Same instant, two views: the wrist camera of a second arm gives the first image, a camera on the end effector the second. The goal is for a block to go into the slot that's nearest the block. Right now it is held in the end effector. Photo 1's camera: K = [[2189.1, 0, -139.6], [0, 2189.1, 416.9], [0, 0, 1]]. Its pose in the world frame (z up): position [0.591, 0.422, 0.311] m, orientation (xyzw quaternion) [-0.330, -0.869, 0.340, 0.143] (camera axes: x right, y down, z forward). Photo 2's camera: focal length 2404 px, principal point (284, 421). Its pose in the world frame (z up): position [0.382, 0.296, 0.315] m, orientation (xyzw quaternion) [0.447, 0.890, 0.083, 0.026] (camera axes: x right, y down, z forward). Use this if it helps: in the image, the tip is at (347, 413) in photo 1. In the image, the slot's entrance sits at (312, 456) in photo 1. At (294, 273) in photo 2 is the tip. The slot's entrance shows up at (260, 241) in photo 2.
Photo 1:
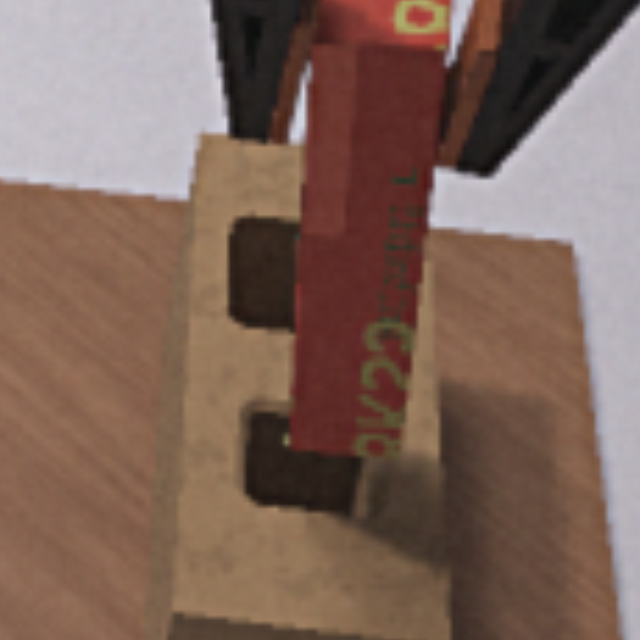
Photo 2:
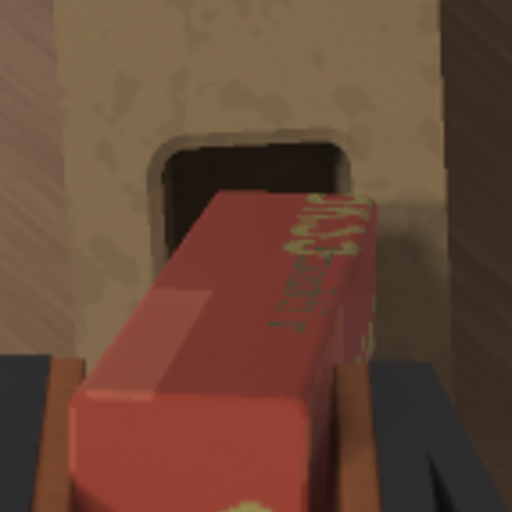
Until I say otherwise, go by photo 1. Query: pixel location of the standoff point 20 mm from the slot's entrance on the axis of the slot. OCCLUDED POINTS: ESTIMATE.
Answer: (337, 358)

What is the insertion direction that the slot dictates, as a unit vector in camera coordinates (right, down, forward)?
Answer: [-0.02, 0.69, 0.73]

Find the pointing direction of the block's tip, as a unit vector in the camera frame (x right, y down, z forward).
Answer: [0.12, 0.63, 0.77]

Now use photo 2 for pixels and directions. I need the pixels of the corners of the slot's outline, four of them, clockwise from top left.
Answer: (159, 150), (350, 140), (359, 330), (170, 340)

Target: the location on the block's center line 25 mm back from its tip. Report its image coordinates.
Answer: (266, 335)

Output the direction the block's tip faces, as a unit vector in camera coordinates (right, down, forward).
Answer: [0.10, -0.26, 0.96]

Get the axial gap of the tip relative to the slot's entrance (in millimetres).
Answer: 12

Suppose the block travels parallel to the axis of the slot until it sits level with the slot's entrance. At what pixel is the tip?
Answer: (290, 260)

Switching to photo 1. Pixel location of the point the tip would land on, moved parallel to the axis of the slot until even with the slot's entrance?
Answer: (332, 469)

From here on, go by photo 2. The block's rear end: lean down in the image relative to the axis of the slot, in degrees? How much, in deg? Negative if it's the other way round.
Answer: 5.5

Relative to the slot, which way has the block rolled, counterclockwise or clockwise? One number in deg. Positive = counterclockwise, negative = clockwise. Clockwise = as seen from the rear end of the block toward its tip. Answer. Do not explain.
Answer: -4.1

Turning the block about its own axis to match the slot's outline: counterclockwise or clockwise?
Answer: Counterclockwise

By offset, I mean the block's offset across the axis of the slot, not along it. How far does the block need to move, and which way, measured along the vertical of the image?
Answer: 2 mm toward the top

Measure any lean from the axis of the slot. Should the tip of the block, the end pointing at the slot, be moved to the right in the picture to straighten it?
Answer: No

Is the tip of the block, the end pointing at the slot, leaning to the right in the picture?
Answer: Yes
